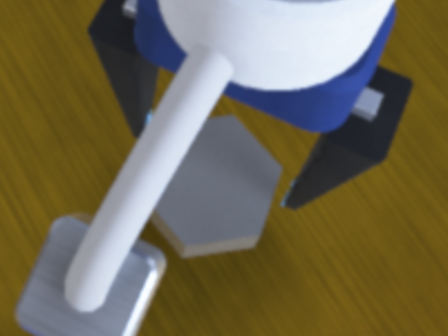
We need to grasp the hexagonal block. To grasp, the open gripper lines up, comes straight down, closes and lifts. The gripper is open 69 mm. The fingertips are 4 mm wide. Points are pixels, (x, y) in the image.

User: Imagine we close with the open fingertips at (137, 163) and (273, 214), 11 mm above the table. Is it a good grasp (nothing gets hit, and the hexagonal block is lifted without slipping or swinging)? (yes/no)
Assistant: yes
